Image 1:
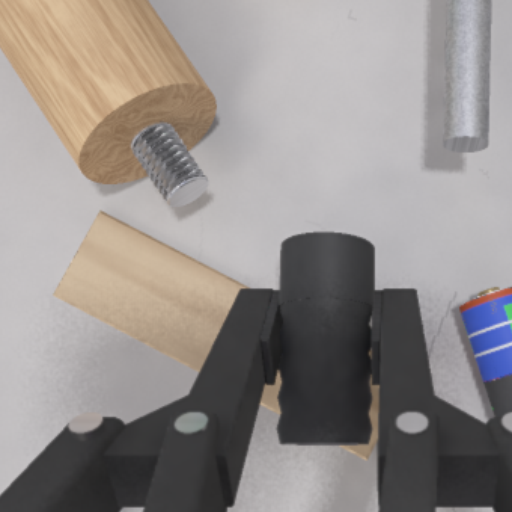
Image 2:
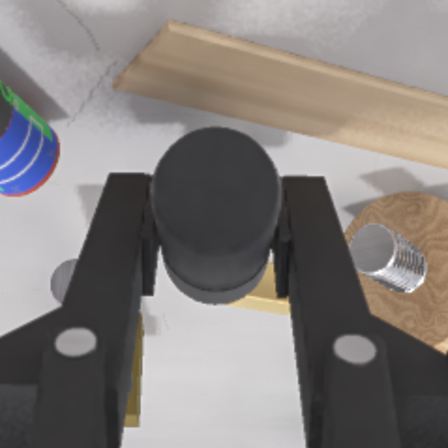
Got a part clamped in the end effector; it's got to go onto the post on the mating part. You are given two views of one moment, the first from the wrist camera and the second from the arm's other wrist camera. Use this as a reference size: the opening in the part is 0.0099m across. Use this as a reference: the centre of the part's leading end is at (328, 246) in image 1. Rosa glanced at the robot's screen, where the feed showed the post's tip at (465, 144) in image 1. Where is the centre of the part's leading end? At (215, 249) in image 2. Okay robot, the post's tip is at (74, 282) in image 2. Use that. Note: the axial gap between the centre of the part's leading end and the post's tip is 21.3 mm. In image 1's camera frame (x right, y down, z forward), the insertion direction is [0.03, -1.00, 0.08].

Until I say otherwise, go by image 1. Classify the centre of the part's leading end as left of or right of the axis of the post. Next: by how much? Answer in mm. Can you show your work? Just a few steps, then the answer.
Leading end at (328, 246), post at (465, 144)
Gap along the axis ≈ 21.3 mm
Pushed straight on, it lands at (332, 141)
Its miss has a component of 133.4 px left
Scale that way ≈ 5.0 px/mm
Offset = 133.4 / 5.0 = 26.7 mm
=> left, 26.7 mm

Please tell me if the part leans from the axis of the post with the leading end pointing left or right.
left

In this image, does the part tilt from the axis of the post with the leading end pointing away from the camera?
yes
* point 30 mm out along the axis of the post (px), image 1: (462, 293)
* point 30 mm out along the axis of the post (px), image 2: (55, 230)
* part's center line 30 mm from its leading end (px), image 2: (215, 202)
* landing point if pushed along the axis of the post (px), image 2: (211, 284)

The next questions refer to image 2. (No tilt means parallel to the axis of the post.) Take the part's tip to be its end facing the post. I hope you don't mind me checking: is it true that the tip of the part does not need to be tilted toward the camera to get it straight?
No
